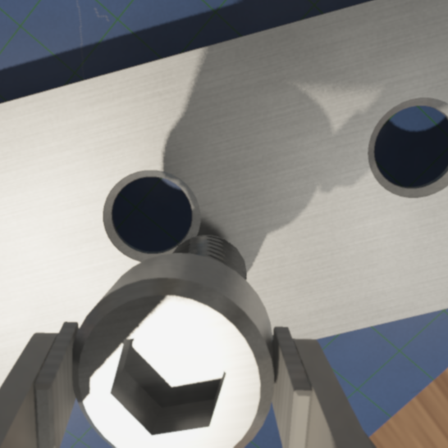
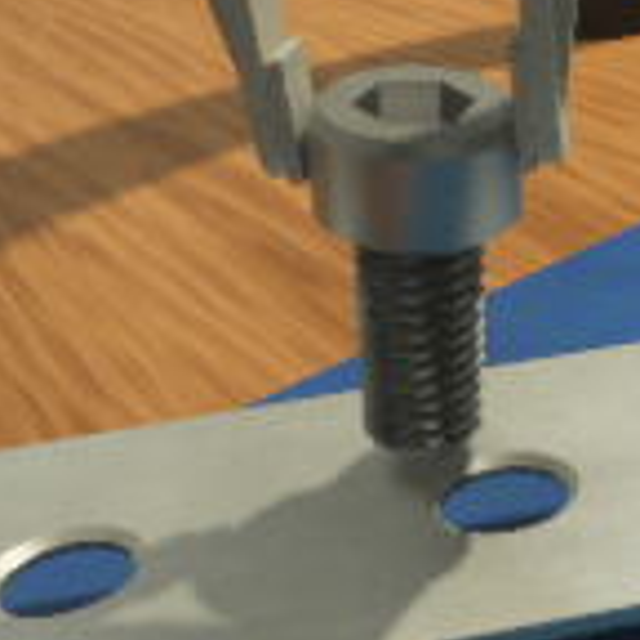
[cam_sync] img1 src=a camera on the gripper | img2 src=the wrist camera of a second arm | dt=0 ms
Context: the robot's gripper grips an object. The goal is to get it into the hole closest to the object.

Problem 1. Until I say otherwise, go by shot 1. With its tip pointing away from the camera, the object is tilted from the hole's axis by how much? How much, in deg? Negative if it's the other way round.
5
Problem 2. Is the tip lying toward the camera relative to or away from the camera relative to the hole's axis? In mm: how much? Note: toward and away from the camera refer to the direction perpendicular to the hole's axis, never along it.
11.7 mm away
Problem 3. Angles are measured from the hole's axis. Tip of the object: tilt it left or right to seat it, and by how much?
Left by 8°
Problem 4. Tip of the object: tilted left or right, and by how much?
Right by 8°
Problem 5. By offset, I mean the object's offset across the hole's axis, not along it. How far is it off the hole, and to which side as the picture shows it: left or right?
14.5 mm to the right
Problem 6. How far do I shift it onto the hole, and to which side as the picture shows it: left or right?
14.5 mm to the left
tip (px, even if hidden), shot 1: [207, 272]
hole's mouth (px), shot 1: [151, 217]
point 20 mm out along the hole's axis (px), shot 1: [145, 244]
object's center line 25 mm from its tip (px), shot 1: [194, 308]
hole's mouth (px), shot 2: [502, 490]
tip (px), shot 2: [423, 424]
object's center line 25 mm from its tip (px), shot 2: [419, 289]
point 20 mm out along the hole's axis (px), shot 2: [486, 376]
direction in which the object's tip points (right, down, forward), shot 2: [-0.05, 0.81, 0.58]
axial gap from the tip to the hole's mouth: 5.7 mm
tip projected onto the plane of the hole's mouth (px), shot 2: [428, 455]
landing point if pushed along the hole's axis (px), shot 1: [206, 263]
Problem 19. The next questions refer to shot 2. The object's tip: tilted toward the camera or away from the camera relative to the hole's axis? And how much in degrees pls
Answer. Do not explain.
7 degrees away
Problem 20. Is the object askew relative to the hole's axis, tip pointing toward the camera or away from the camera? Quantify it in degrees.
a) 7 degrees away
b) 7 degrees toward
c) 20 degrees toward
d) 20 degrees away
a
